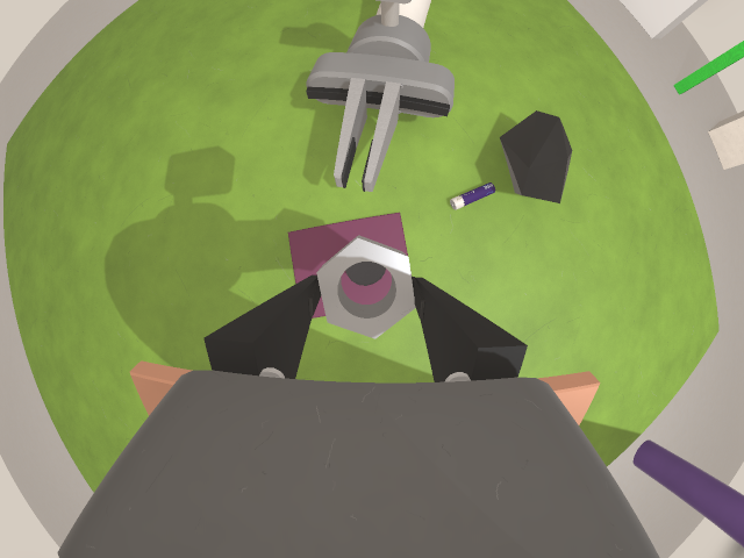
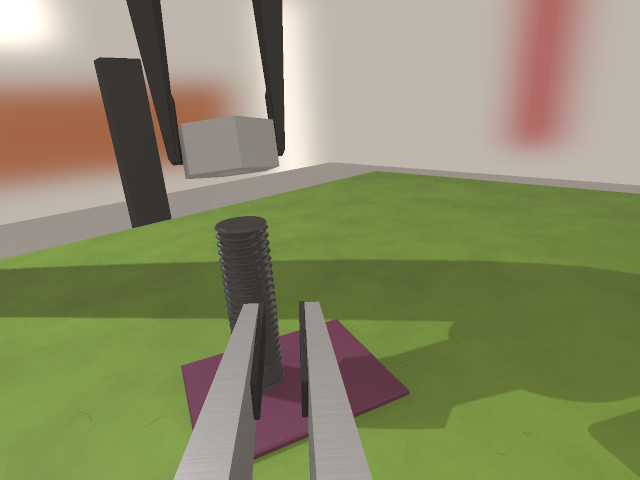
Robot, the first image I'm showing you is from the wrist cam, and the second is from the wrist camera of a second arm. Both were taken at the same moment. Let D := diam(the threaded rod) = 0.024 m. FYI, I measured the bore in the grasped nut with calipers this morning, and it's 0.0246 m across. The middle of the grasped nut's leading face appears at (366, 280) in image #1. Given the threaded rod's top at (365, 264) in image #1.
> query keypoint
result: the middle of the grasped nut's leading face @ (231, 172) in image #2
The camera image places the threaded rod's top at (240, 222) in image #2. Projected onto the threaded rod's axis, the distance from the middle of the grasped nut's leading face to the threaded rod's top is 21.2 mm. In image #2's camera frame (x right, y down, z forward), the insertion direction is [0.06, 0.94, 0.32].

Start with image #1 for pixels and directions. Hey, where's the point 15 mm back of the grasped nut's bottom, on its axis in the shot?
(366, 287)
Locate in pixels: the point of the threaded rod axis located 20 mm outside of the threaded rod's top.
(364, 262)
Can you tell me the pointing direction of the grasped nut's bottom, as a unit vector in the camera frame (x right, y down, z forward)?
[-0.01, -0.21, 0.98]
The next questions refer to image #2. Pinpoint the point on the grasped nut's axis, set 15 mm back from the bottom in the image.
(226, 139)
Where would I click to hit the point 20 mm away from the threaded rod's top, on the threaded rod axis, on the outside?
(234, 178)
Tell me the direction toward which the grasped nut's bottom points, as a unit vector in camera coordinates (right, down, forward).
[0.13, 0.98, 0.13]
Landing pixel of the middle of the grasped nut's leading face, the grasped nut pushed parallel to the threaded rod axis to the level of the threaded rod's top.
(237, 217)
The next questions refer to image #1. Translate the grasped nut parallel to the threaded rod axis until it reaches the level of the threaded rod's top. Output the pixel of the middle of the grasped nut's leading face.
(366, 280)
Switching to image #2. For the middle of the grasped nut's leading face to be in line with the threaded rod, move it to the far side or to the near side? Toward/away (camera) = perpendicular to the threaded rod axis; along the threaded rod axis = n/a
near side
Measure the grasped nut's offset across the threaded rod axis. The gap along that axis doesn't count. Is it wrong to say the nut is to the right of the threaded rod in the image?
Yes
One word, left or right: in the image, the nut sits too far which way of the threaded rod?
left
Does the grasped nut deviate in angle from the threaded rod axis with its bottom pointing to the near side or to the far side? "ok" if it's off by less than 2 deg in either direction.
near side
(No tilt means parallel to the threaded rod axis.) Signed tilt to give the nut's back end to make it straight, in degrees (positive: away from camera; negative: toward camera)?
-12°
